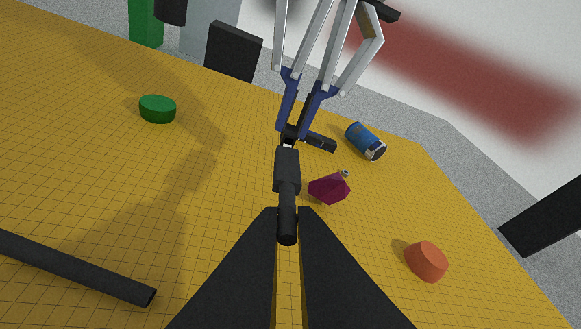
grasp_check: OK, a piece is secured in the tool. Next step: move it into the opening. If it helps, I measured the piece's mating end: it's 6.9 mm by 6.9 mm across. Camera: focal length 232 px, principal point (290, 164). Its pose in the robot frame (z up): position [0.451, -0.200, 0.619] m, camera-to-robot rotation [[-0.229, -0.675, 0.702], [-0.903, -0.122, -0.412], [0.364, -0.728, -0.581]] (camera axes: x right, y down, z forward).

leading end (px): (286, 147)
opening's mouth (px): (288, 141)
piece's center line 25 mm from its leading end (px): (286, 163)
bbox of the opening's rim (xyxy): [282, 136, 293, 146]
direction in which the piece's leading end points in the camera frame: [-0.02, -0.54, 0.84]
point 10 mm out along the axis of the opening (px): (288, 147)
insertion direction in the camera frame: [-0.01, -0.57, 0.82]
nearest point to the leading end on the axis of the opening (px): (288, 144)
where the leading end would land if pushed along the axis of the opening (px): (286, 145)

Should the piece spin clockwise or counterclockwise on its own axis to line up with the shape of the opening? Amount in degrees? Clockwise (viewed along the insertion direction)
Can't tell exactly from this view: probably between 27.0 degrees clockwise and 7.0 degrees counterclockwise. A closer look or another angle would help.

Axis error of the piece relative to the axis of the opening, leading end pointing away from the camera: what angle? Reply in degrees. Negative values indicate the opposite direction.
1.8

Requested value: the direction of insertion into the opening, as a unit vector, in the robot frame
[0.96, -0.27, -0.07]

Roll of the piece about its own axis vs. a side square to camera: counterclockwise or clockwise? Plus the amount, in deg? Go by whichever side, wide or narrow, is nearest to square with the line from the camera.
Can't tell exactly from this view: somewhere between 27.0 degrees clockwise and 6.0 degrees counterclockwise. I'd look again from closer, or from another side.

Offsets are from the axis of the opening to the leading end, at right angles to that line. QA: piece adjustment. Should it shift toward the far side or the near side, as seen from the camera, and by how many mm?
Near side, 3 mm

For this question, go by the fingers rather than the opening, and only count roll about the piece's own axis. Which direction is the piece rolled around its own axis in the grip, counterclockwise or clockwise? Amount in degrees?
Unclear from this view: somewhere between 27.0 degrees clockwise and 6.0 degrees counterclockwise. A closer look or another angle would help.

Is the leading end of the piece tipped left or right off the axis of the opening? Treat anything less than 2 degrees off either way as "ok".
ok

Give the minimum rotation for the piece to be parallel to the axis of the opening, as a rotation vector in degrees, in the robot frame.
[-1, -2, 0]
